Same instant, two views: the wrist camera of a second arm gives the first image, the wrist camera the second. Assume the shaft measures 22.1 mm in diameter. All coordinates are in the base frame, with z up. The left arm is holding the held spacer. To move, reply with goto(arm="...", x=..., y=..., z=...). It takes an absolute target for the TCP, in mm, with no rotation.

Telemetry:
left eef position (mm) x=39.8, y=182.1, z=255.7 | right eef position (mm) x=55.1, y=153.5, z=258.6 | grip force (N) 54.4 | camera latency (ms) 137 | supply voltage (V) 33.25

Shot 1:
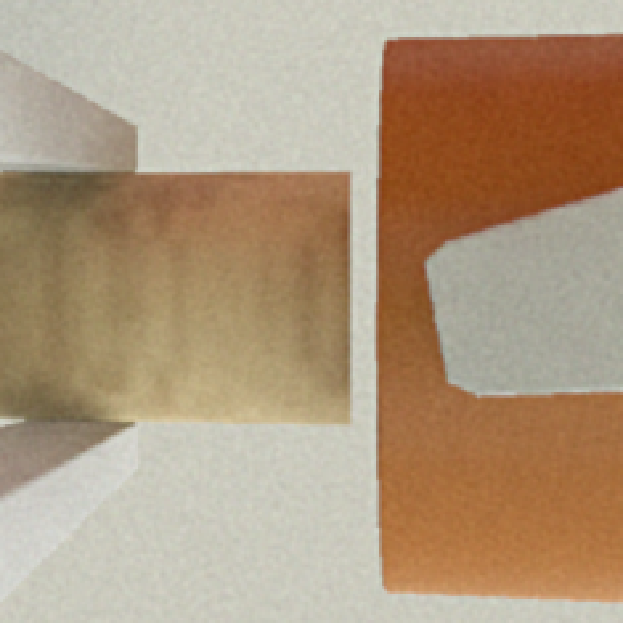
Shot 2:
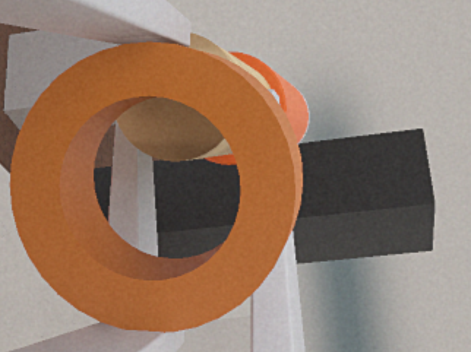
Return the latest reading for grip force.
54.4 N
